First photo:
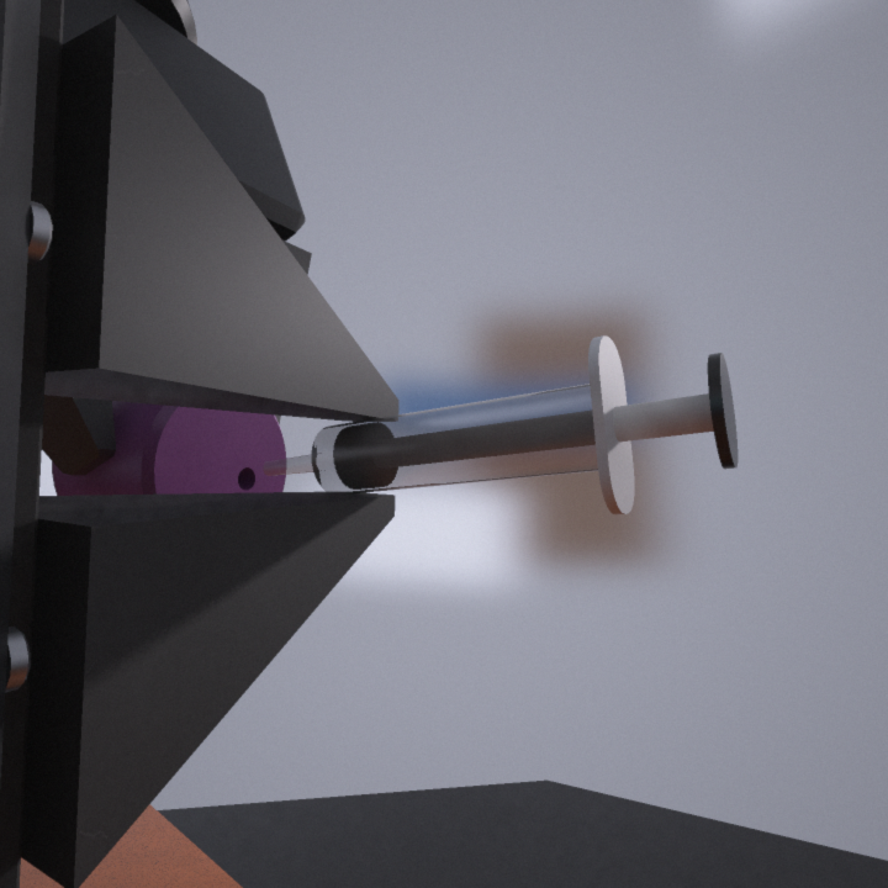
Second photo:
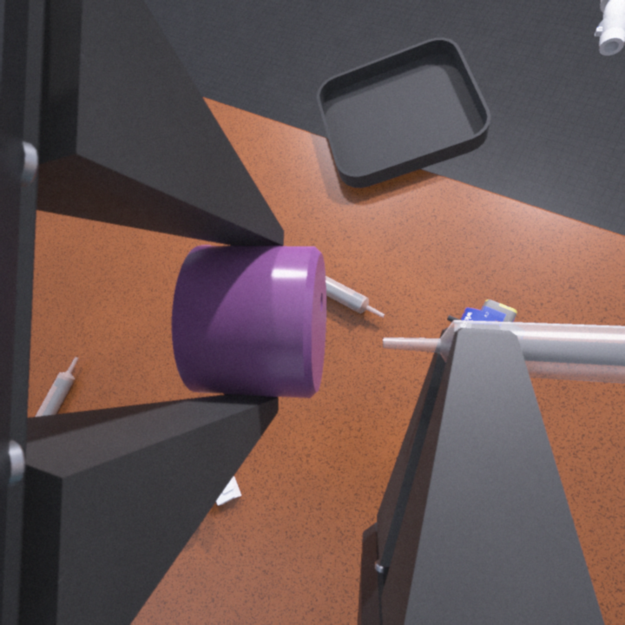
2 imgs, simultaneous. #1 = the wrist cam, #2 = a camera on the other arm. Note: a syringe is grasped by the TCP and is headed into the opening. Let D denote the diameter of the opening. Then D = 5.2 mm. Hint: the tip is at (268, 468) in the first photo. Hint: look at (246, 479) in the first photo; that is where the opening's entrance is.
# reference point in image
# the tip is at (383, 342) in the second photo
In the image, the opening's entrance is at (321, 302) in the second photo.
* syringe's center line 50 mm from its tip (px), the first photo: (494, 440)
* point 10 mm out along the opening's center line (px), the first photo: (279, 481)
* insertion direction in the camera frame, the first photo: [-0.87, -0.02, 0.49]
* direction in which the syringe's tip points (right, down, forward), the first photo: [-0.87, 0.11, 0.49]
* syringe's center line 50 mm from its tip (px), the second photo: (602, 353)
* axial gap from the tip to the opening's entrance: 16.8 mm
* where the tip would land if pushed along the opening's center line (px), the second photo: (319, 340)
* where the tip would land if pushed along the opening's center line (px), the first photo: (210, 465)
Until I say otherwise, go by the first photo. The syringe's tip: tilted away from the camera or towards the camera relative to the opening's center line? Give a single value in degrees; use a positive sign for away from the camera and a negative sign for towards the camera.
+1
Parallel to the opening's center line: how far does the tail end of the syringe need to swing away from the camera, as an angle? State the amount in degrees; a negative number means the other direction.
+1
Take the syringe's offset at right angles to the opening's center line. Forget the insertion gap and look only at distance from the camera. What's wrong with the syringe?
Too close to the camera.
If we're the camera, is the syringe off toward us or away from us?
toward us
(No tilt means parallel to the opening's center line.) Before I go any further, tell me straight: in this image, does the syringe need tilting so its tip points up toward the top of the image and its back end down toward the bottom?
Yes
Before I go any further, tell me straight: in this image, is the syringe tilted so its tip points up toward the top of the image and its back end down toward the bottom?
No
